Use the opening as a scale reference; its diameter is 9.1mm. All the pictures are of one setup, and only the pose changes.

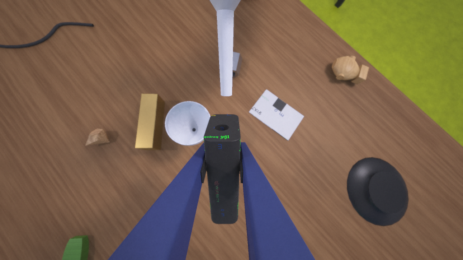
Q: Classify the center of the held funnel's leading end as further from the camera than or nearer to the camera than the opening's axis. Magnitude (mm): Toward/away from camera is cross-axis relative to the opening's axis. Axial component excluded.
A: nearer, 4 mm
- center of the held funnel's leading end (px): (226, 94)
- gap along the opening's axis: 22 mm

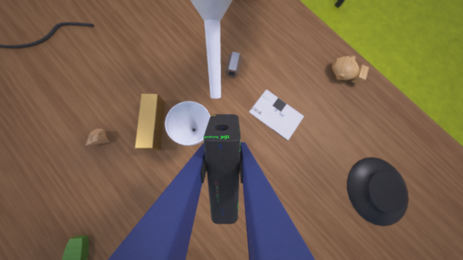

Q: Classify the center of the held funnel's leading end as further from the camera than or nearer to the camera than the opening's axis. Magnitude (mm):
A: further, 2 mm
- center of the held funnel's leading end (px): (215, 97)
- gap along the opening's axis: 19 mm

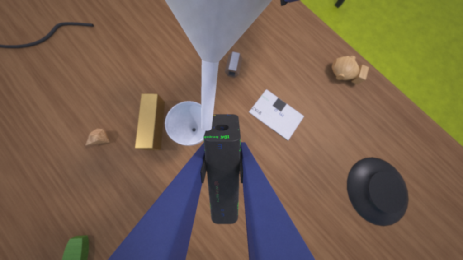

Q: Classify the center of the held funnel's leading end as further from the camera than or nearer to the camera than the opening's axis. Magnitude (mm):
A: nearer, 6 mm
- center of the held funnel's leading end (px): (206, 127)
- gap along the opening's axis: 3 mm

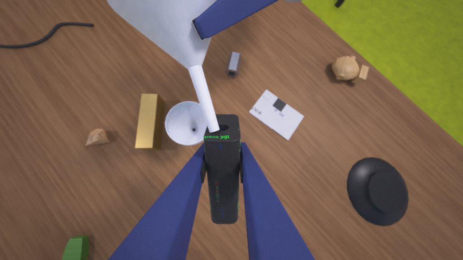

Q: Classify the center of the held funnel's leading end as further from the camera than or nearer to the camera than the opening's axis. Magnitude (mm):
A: nearer, 7 mm
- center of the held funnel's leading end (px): (214, 130)
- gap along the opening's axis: 1 mm

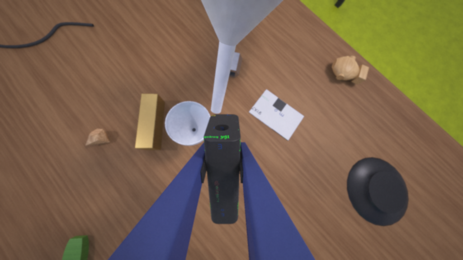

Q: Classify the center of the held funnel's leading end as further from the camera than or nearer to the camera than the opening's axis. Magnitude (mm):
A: 0 mm
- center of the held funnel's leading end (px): (215, 110)
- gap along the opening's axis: 11 mm

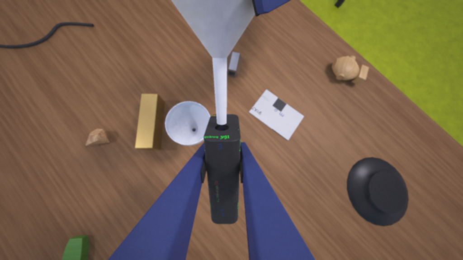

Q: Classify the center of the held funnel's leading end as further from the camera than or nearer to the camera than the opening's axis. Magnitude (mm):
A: 0 mm
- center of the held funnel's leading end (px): (221, 122)
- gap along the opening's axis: 3 mm

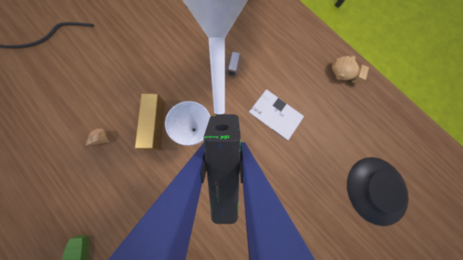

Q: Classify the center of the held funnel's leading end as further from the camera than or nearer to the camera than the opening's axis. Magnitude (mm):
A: nearer, 4 mm
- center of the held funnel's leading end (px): (219, 112)
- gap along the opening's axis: 12 mm

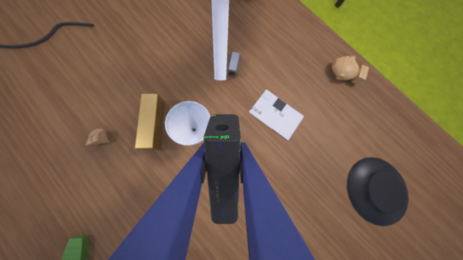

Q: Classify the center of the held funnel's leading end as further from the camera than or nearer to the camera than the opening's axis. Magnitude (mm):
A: nearer, 4 mm
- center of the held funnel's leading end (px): (220, 79)
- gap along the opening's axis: 30 mm
